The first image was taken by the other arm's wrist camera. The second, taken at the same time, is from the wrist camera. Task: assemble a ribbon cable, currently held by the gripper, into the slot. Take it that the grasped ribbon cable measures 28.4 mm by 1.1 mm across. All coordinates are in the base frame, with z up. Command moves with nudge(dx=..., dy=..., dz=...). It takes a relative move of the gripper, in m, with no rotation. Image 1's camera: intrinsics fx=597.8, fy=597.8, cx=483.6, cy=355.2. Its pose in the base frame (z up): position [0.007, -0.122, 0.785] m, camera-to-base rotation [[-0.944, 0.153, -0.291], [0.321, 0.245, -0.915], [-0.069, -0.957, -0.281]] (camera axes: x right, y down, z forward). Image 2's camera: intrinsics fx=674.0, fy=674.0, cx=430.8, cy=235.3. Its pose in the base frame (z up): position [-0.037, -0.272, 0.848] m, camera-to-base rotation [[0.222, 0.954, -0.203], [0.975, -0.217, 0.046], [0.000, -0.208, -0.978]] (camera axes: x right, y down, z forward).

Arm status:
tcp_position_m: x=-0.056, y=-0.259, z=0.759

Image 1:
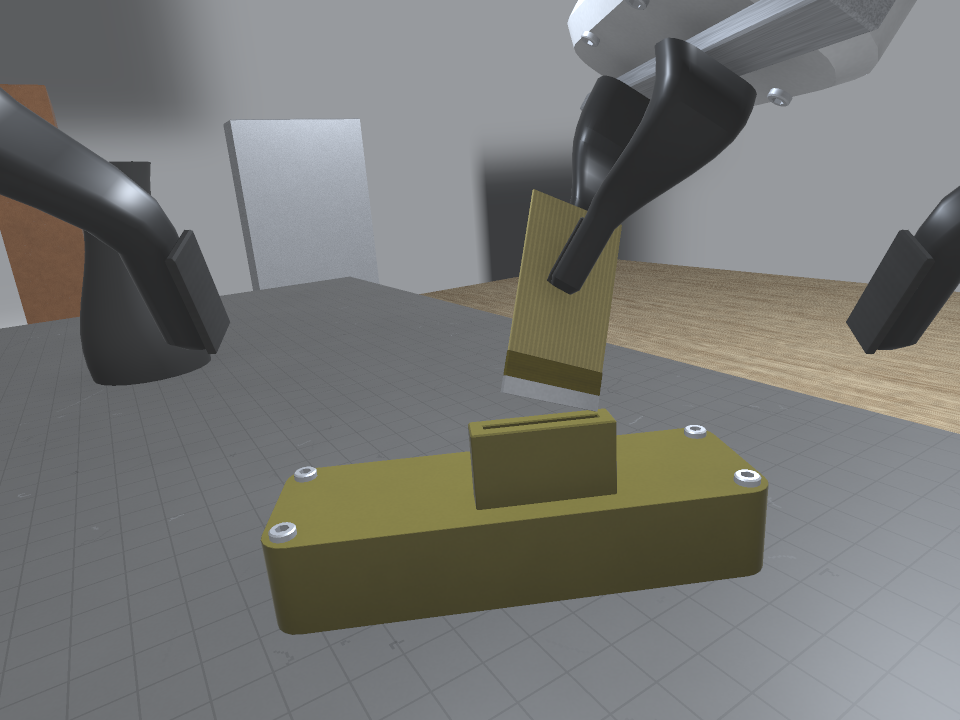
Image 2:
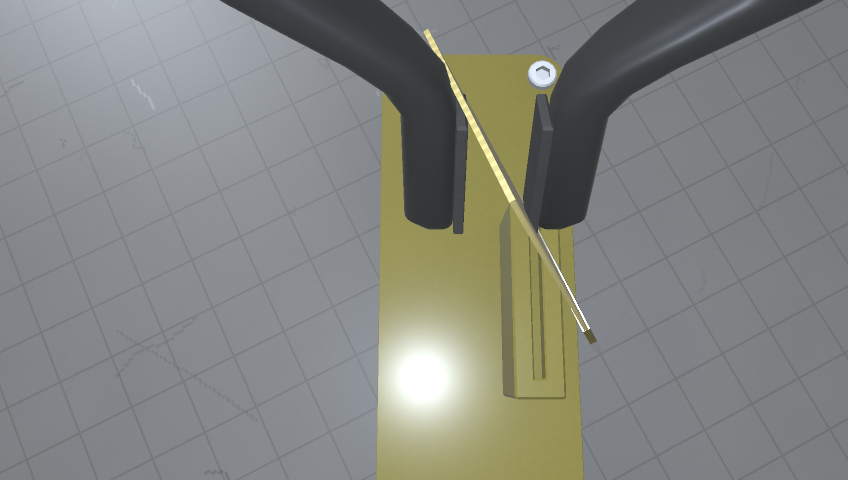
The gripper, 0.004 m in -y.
nudge(dx=0.000, dy=-0.004, dz=0.000)
